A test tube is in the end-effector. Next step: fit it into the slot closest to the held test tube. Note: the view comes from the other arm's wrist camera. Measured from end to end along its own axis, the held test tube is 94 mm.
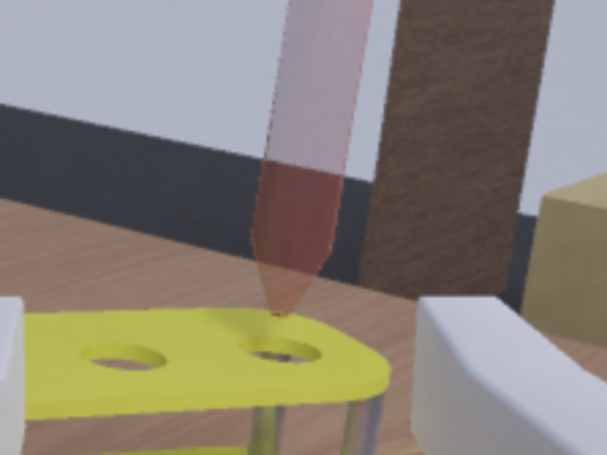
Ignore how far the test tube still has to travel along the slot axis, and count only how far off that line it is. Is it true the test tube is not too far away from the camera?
Yes

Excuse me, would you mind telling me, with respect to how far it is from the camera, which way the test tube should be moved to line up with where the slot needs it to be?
Farther from the camera

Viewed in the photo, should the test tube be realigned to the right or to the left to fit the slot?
Right

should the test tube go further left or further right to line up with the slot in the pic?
further right

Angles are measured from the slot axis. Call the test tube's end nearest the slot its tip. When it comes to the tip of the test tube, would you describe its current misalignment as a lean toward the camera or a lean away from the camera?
Toward

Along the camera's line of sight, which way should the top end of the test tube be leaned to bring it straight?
Toward the camera

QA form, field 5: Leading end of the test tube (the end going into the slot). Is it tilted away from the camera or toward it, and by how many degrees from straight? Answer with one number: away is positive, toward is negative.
-5°

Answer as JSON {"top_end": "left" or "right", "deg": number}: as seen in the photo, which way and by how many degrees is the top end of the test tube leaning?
{"top_end": "right", "deg": 2}

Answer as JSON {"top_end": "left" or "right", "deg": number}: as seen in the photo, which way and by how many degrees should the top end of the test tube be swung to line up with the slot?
{"top_end": "left", "deg": 2}

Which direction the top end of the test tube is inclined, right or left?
It is inclined to the right.
